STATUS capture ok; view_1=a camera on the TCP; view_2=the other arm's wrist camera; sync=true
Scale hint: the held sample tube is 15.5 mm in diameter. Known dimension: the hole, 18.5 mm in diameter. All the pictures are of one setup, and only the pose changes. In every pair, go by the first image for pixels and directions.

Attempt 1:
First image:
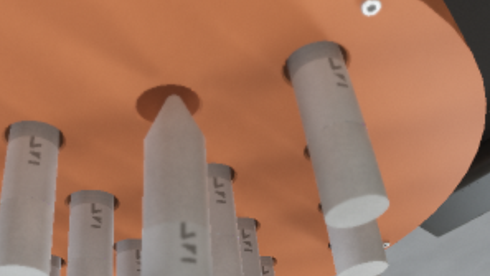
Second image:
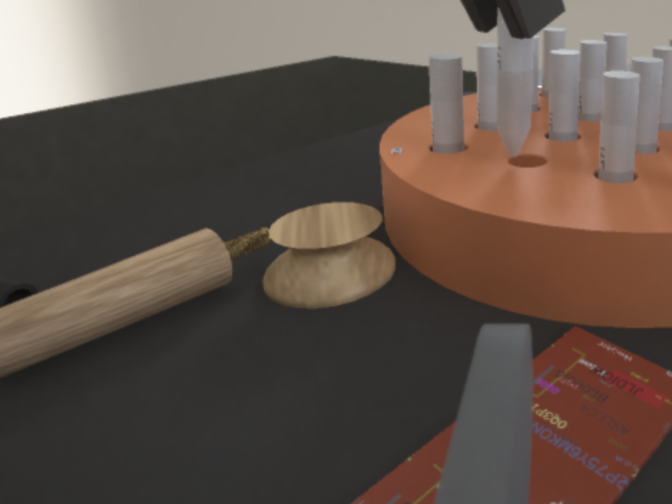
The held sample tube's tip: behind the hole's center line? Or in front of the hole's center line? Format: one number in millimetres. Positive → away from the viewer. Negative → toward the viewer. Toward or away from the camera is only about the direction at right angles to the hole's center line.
-8.1
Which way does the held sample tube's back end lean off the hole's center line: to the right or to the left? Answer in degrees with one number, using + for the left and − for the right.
3
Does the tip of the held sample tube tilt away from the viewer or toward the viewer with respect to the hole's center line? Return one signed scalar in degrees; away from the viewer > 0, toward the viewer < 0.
1

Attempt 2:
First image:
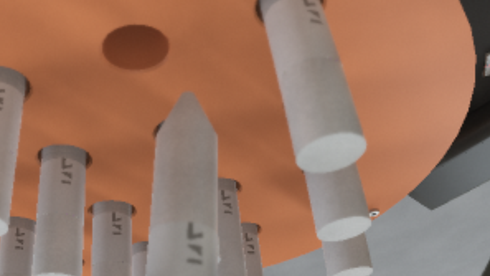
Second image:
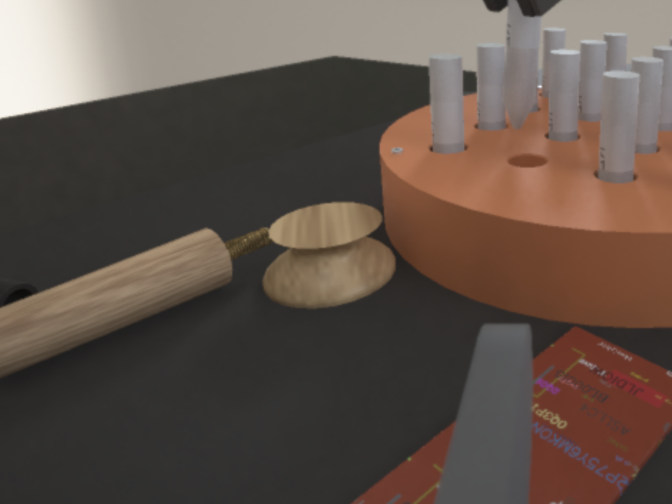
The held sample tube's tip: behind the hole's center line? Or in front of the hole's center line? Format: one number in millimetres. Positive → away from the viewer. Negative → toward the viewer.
6.8
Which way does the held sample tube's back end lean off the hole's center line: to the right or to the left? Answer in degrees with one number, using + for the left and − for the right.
6
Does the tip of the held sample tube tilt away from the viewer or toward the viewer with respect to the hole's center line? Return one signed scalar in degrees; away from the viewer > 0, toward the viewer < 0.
1

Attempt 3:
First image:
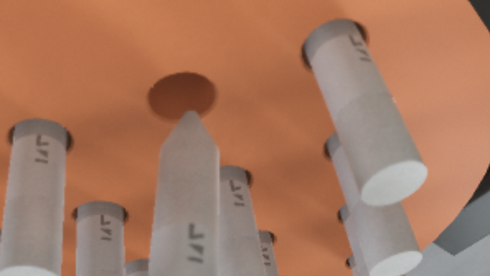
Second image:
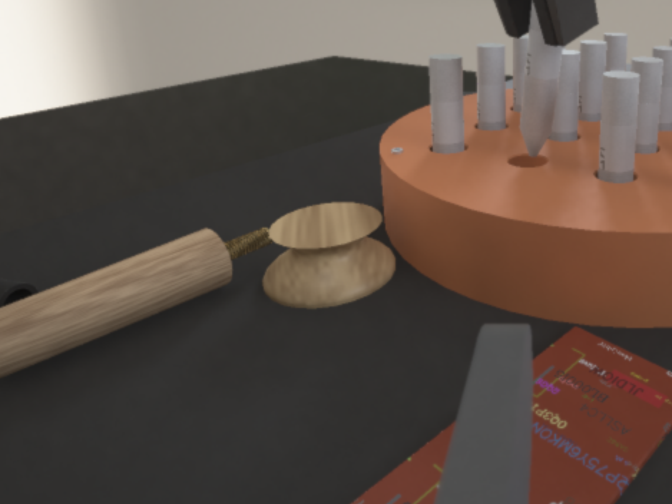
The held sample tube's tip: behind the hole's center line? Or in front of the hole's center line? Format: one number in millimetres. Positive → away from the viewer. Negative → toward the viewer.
6.5
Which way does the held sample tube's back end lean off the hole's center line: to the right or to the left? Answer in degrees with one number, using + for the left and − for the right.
8
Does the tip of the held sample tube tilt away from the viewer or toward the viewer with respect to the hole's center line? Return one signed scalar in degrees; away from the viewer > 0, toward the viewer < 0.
2

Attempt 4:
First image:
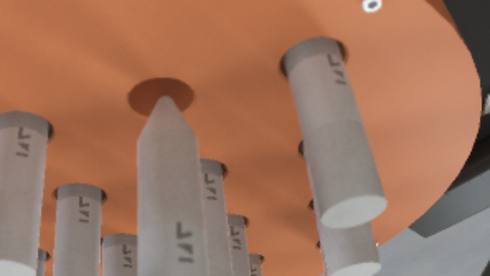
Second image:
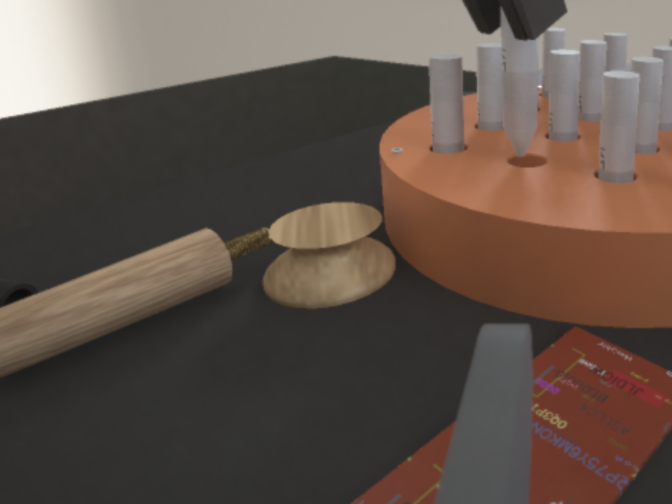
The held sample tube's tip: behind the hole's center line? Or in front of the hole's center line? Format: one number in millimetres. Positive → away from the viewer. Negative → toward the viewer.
-3.5
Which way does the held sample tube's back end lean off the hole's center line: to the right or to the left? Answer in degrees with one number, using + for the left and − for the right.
1
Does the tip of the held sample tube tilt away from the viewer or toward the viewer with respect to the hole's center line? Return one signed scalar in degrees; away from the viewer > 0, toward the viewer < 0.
2
